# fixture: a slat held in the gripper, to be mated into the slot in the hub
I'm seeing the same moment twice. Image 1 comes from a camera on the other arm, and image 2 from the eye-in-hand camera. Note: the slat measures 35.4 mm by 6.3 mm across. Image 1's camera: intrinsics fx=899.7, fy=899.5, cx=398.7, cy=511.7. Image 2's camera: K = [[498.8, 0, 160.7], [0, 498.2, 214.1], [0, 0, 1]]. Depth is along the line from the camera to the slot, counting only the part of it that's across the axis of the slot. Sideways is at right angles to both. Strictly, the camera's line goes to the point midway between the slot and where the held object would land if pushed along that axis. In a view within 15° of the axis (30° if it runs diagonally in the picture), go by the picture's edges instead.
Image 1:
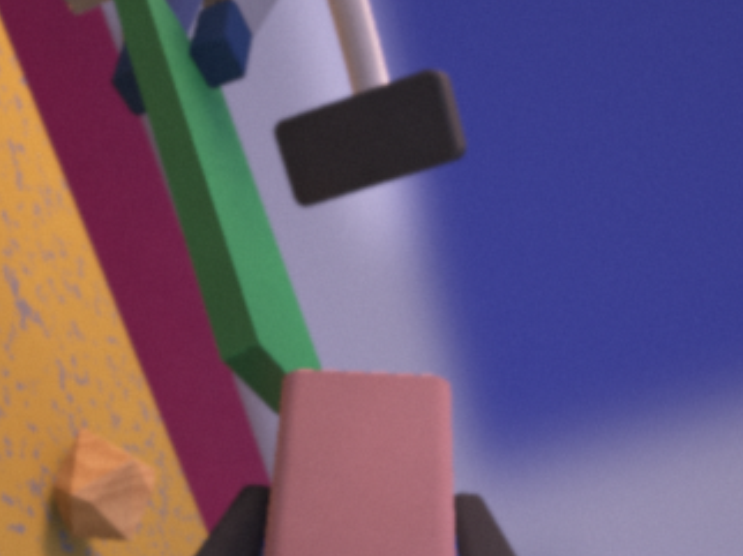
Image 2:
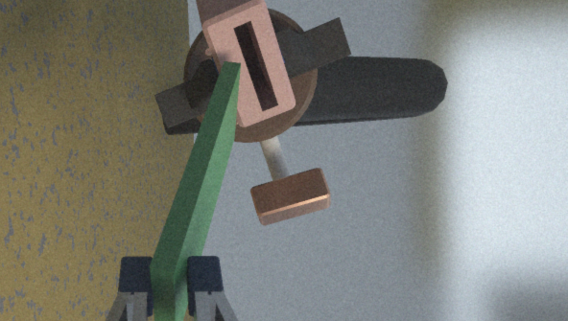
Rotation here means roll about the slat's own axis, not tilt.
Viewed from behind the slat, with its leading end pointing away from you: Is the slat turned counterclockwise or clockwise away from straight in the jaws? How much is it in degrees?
2 degrees counterclockwise
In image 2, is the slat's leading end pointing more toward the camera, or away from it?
Away
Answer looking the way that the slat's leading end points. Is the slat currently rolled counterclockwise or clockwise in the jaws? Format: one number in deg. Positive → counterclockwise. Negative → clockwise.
2
